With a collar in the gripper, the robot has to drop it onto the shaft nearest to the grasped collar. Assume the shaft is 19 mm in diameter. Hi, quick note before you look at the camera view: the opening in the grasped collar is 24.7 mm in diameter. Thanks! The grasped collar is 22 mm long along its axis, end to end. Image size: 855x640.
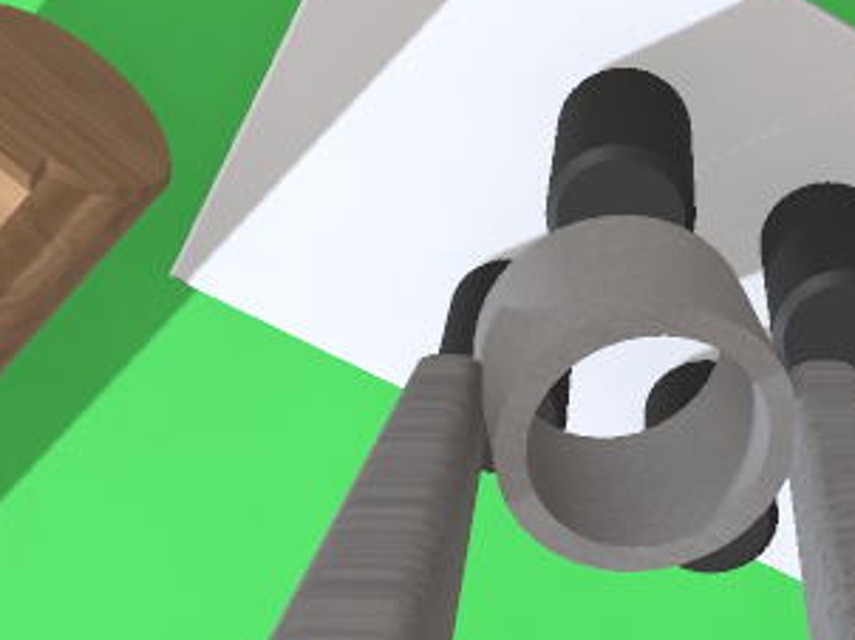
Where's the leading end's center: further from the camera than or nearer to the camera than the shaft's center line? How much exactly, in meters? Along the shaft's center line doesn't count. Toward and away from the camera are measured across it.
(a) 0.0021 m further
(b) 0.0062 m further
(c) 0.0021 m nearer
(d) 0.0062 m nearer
a
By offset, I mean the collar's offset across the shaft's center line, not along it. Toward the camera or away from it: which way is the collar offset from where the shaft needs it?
Away
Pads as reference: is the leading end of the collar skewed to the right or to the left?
Left
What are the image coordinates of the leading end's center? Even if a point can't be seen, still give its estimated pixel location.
(613,342)
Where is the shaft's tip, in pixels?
(620,219)
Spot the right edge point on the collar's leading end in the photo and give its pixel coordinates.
(749,336)
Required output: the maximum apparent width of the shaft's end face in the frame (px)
129
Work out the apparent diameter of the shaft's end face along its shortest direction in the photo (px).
118
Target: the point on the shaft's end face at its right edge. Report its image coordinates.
(685,222)
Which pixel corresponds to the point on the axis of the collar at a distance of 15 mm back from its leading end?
(637,411)
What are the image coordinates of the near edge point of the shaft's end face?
(623,159)
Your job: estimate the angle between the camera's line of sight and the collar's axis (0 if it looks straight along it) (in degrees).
30
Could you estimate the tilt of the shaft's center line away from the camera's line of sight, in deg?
24
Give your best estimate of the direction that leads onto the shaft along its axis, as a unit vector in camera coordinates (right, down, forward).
[0.00, -0.50, 0.87]
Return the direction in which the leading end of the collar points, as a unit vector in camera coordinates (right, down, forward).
[-0.18, -0.50, 0.85]
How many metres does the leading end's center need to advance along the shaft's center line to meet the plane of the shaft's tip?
0.0285 m
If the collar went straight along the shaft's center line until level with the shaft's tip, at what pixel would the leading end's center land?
(618,235)
